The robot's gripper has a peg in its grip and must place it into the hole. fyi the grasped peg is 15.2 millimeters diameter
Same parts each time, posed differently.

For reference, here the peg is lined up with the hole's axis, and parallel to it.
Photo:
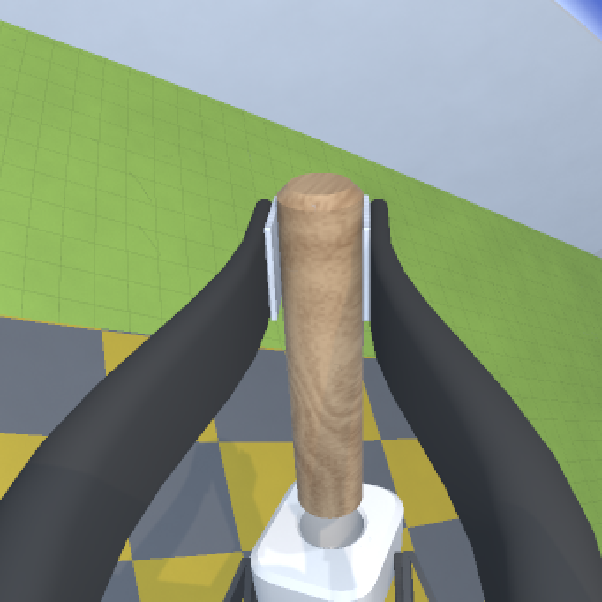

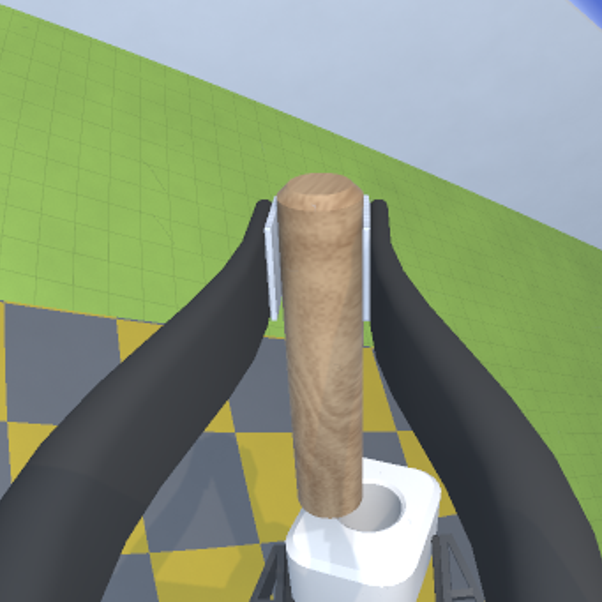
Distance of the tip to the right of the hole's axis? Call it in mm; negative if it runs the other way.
-9
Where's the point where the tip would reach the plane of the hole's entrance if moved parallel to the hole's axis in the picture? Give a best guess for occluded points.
[330, 502]

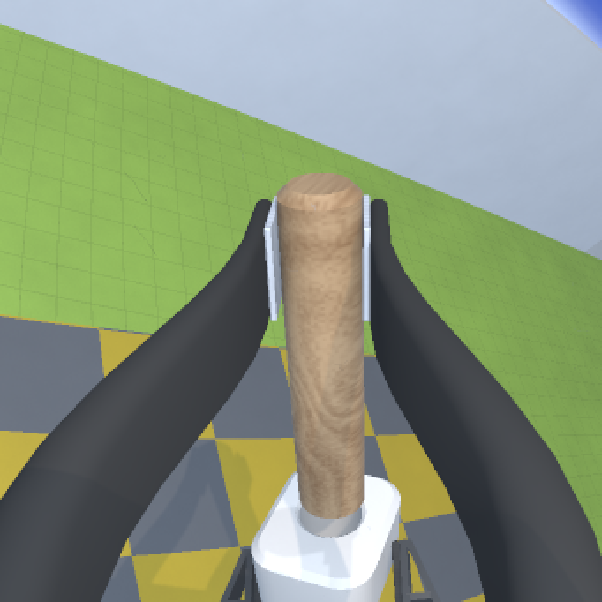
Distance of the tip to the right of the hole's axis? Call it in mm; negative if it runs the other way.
1
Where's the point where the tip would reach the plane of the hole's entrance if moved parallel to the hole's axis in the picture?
[333, 524]

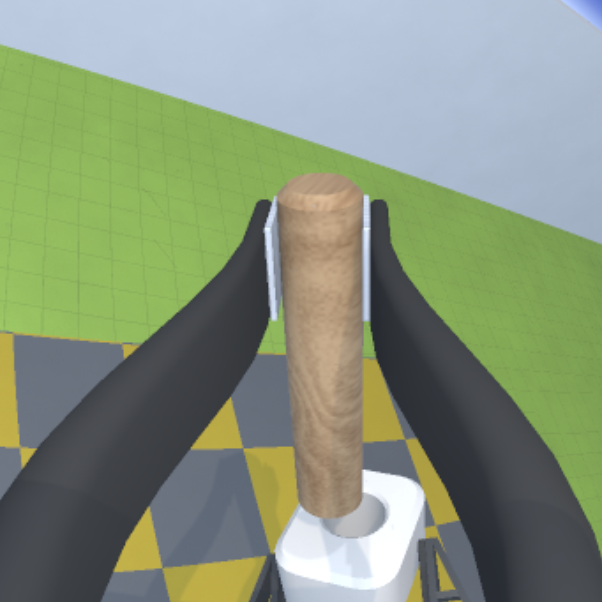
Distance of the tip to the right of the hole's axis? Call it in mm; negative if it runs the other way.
-5
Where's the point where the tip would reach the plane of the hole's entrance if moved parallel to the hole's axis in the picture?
[333, 521]

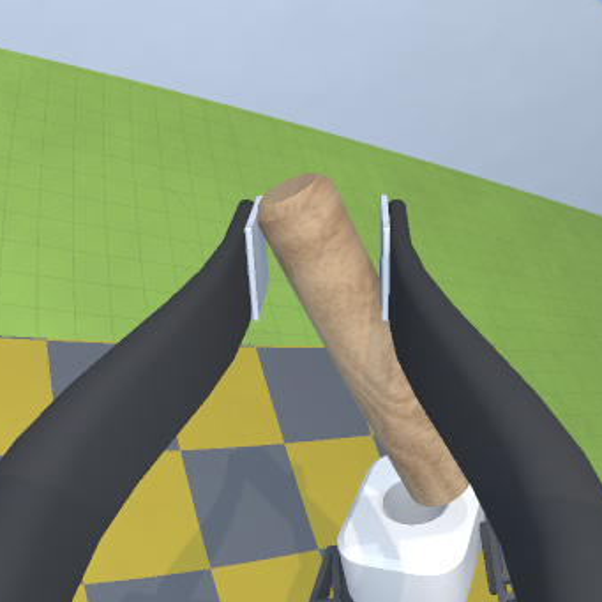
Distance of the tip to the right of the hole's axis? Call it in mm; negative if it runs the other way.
7
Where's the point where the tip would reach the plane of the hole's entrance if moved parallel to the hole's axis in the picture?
[444, 508]

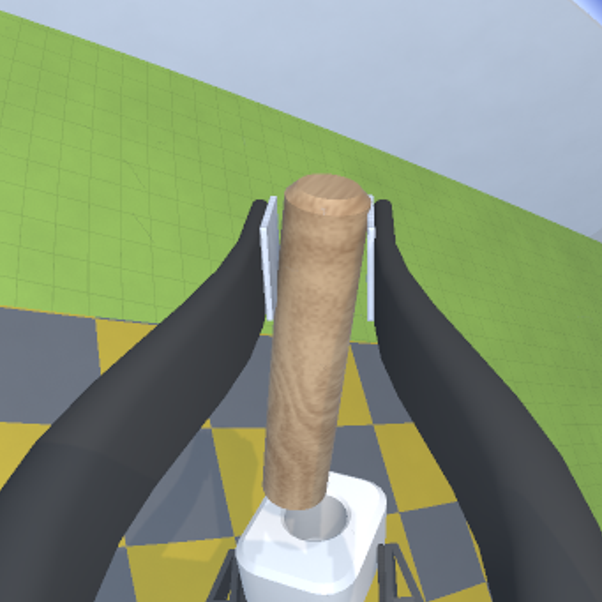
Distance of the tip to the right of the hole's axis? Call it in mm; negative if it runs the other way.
-5
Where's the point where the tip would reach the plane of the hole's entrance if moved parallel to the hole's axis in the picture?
[296, 516]

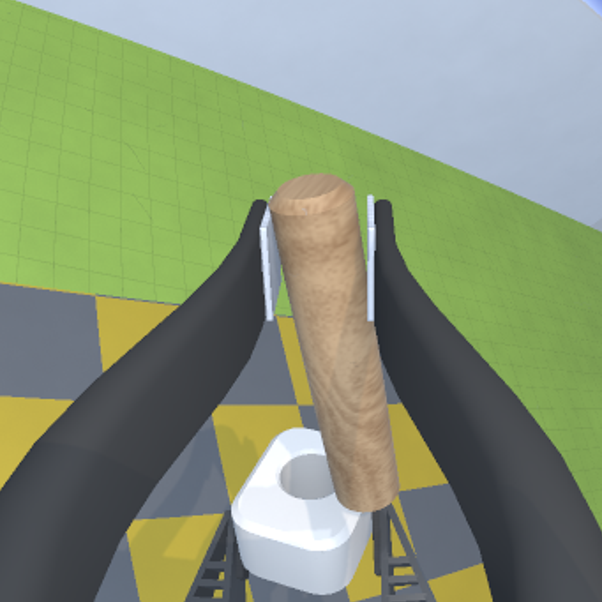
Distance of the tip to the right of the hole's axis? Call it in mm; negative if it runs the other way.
14
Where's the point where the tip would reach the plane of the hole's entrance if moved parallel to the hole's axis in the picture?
[368, 500]
